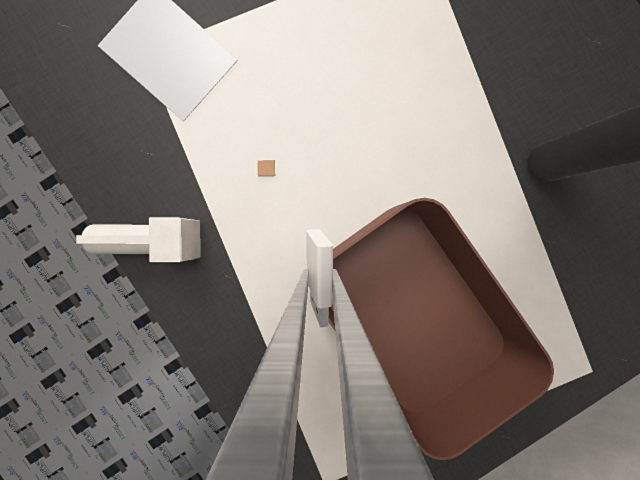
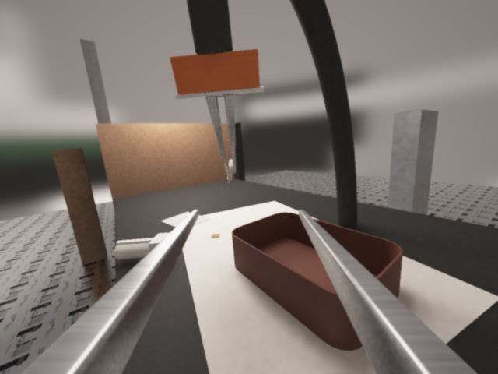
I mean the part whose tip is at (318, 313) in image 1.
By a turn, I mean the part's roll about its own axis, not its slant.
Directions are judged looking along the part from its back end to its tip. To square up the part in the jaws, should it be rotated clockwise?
yes
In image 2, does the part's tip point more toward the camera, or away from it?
toward
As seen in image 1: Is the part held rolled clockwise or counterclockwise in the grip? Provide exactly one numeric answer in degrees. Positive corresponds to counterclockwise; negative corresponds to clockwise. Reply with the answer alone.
14
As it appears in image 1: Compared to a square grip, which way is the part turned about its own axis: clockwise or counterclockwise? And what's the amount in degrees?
14° counterclockwise
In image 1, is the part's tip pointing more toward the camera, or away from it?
away
